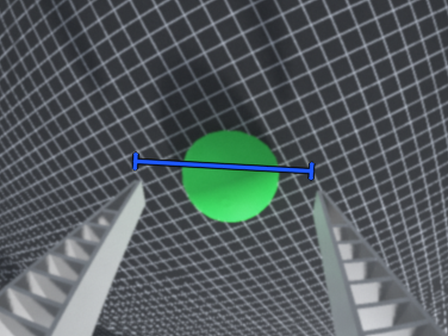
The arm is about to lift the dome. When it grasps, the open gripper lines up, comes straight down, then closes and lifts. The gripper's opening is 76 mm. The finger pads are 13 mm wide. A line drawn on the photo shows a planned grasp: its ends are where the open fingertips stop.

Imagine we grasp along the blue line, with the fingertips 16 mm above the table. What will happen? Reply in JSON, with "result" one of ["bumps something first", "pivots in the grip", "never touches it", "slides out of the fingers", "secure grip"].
{"result": "slides out of the fingers"}
